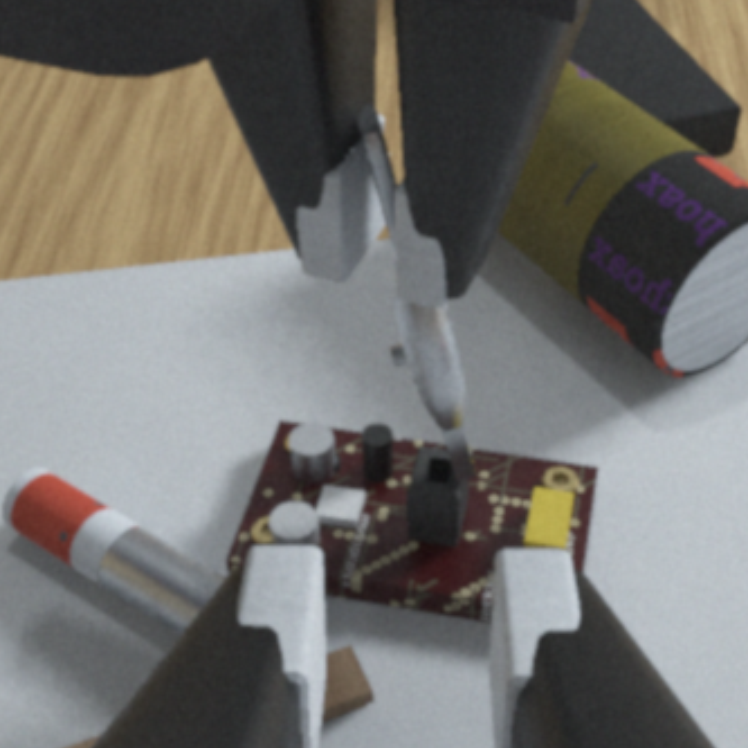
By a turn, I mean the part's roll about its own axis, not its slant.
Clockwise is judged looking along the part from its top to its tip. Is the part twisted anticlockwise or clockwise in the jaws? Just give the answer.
Anticlockwise
